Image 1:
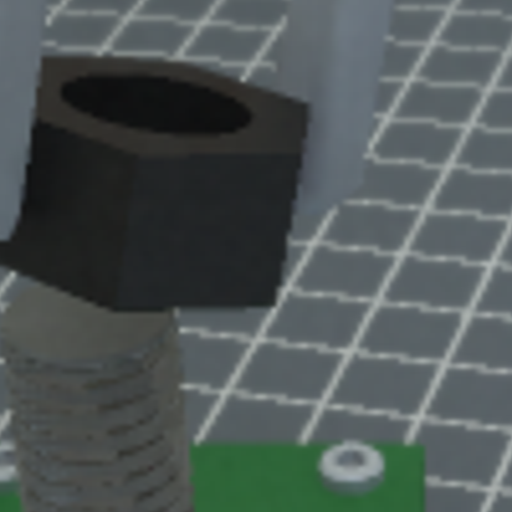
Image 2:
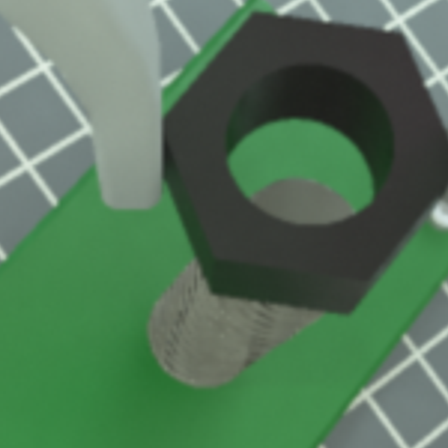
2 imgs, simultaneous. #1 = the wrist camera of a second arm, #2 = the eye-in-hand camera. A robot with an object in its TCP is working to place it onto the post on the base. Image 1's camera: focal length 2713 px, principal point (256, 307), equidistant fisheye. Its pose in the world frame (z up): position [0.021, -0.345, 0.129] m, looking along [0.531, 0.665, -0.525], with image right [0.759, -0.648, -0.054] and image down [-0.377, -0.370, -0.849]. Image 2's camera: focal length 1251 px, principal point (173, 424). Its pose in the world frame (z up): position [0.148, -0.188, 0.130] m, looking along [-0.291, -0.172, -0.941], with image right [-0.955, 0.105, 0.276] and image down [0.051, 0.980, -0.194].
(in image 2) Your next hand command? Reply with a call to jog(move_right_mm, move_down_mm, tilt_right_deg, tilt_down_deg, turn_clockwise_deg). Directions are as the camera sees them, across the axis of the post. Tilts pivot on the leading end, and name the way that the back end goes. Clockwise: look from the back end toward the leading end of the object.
jog(2.5, 2.3, 16, -2, 0)
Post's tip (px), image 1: (87, 312)
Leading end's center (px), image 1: (134, 254)
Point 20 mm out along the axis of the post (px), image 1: (60, 37)
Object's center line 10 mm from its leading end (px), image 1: (156, 106)
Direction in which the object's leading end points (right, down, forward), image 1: [-0.15, 0.92, 0.35]
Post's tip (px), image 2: (305, 241)
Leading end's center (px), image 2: (296, 192)
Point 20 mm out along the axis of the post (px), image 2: (414, 144)
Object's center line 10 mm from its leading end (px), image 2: (309, 144)
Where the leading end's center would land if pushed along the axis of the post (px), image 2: (276, 211)
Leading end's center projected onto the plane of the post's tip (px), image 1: (139, 314)
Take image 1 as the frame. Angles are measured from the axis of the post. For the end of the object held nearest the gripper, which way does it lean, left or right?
right
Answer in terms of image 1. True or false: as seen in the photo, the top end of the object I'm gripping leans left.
False
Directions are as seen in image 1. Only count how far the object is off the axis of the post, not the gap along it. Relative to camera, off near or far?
Near
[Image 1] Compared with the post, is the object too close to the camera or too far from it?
Too close
